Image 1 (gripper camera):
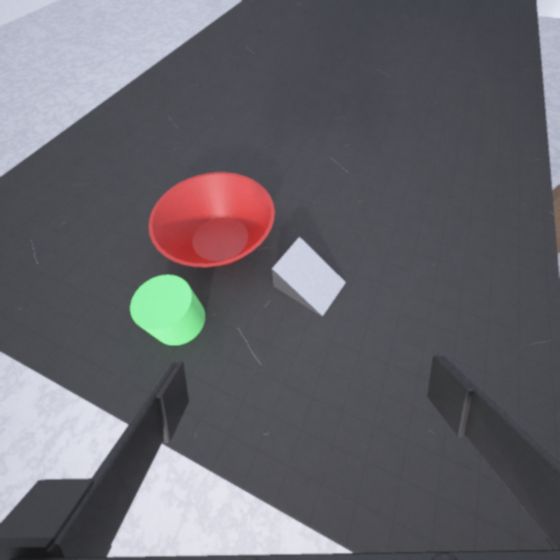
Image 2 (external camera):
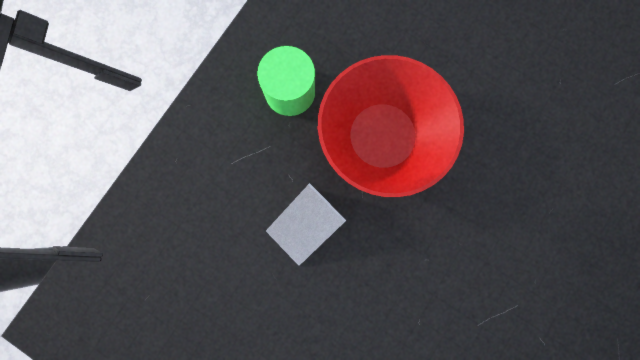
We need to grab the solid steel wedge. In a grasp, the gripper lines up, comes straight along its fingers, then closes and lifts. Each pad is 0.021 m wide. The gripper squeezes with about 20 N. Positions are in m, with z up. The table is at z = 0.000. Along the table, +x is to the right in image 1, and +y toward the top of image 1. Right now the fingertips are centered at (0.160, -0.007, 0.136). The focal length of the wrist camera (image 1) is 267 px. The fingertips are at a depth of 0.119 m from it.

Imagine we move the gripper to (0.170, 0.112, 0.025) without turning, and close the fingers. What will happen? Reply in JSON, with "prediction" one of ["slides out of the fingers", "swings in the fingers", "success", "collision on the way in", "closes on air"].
{"prediction": "slides out of the fingers"}

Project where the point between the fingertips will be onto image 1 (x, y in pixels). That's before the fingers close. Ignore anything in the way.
(303, 275)

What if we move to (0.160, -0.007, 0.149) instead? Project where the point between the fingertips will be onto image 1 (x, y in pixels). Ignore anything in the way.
(309, 373)

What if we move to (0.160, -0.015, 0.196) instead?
(326, 373)

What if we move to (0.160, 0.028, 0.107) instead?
(301, 326)

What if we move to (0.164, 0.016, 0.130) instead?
(311, 332)
